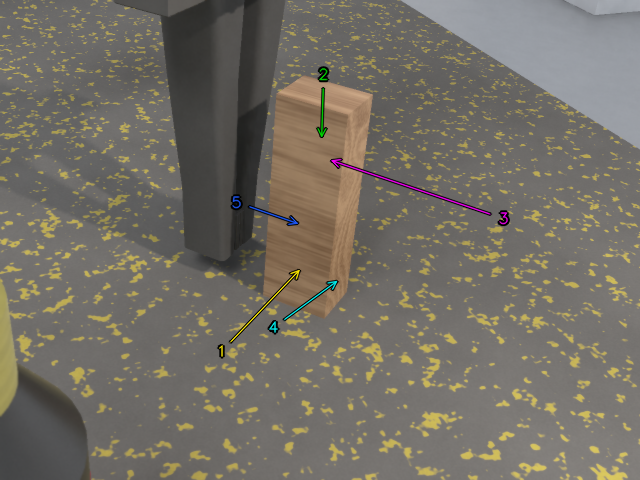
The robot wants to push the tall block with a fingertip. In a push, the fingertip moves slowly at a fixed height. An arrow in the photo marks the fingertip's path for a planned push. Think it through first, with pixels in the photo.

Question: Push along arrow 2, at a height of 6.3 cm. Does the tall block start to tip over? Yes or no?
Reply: Center of mass: (314, 201)
Path: (323, 88) to (321, 136)
The push is 6.3 cm up, and the edge of the base is 1.1 cm past the center of mass.
Tipping takes table friction over about 0.2, and most tables have more.
Answer: Yes
